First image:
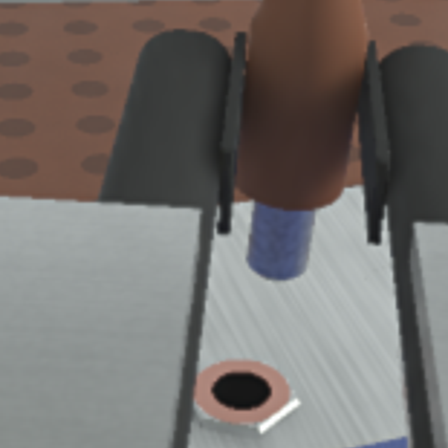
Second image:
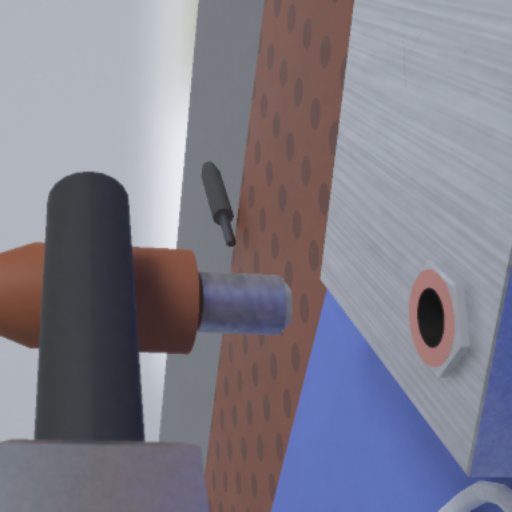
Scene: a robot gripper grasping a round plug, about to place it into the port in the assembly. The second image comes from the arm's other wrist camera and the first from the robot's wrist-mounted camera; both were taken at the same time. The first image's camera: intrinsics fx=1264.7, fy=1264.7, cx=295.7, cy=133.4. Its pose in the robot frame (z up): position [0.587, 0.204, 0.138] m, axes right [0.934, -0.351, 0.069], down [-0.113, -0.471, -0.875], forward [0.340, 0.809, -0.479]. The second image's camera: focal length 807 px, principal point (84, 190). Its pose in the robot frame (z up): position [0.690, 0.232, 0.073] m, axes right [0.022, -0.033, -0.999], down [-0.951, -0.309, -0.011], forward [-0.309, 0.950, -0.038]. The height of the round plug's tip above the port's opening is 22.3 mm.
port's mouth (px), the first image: (241, 390)
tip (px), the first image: (275, 269)
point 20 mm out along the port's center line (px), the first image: (248, 276)
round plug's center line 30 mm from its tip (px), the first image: (304, 70)
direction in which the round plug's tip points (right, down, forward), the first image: [-0.12, 0.87, 0.48]
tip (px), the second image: (285, 305)
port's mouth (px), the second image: (430, 317)
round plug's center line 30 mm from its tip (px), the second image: (73, 296)
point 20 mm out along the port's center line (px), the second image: (295, 317)
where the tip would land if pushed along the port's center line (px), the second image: (441, 306)
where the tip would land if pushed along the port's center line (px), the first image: (266, 397)
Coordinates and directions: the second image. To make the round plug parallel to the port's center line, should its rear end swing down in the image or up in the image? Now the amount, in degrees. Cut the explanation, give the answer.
down, 2.0°
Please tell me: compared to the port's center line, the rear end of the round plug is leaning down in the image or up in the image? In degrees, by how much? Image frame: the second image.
up, 2.0°
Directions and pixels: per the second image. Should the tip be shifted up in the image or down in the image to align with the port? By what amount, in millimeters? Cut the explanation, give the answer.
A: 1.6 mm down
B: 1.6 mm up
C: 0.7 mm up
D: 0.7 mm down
A
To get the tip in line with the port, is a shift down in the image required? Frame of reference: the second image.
yes
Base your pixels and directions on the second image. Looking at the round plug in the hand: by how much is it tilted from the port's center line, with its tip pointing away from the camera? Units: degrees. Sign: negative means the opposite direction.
+2.4
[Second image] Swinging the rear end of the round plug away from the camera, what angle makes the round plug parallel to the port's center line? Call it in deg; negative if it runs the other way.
+2.4
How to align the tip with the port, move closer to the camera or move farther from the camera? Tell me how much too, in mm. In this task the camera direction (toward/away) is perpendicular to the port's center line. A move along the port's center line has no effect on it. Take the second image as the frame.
farther, 3.4 mm
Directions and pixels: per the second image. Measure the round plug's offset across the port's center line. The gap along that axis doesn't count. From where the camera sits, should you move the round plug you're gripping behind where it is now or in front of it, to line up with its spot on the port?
Behind
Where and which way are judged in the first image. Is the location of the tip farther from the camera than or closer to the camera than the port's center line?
closer
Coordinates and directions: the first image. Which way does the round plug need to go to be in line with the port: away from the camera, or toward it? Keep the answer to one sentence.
It needs to go away from the camera.
